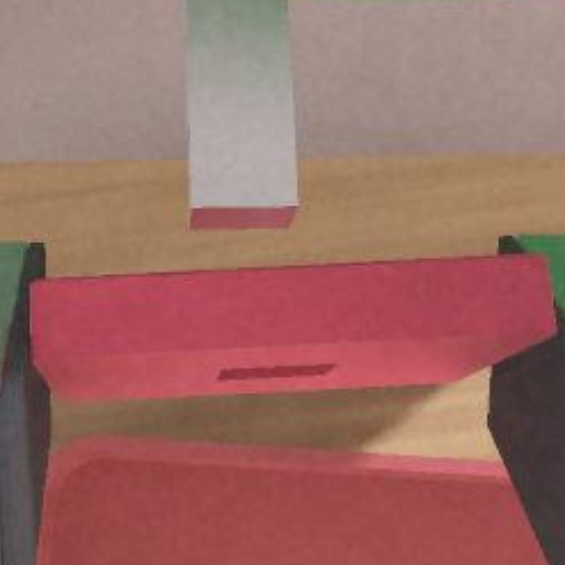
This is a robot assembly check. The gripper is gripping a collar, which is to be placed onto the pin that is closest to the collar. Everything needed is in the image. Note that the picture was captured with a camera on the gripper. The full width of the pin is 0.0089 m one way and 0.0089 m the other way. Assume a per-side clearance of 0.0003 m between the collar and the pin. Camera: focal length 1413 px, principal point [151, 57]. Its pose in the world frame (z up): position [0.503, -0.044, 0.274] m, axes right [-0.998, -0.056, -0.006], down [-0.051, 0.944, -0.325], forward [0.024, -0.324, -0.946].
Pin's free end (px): [241, 218]
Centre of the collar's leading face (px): [270, 303]
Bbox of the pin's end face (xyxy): [189, 206, 298, 230]
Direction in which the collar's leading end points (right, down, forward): [-0.05, -0.95, 0.31]
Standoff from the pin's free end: 7.3 mm
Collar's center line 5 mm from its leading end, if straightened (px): [272, 363]
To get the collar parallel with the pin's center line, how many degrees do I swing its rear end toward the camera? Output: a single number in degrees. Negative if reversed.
1
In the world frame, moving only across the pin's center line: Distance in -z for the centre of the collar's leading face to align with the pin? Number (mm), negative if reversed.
-0.6
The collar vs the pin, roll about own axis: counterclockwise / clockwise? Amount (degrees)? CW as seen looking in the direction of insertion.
0°
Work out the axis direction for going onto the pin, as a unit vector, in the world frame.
[0.07, -1.00, 0.00]
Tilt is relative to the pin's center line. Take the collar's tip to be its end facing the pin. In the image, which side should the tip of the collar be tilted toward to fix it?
Right
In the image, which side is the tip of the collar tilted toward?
Left
